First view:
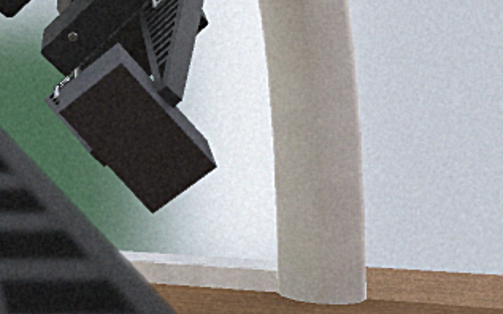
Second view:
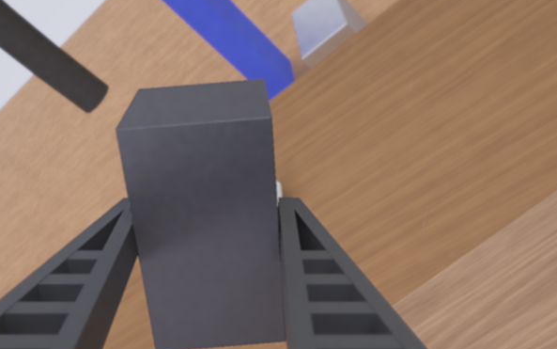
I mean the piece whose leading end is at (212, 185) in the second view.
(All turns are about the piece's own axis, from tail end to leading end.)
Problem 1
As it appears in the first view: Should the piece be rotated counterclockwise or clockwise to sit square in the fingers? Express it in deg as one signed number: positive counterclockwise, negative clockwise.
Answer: 4
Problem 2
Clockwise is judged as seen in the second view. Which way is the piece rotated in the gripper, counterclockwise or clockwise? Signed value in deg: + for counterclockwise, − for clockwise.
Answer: 4
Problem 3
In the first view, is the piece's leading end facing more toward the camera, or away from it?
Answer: toward
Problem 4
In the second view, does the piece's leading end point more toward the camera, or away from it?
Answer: away
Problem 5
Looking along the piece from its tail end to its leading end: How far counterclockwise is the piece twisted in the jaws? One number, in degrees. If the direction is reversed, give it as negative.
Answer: 4
